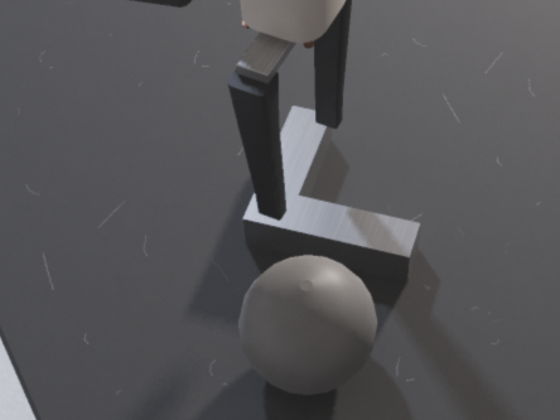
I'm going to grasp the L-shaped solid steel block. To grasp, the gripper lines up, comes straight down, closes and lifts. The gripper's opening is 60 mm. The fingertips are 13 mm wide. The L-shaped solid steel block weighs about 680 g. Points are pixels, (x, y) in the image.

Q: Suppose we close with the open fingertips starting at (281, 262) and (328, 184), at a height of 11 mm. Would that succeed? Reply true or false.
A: true
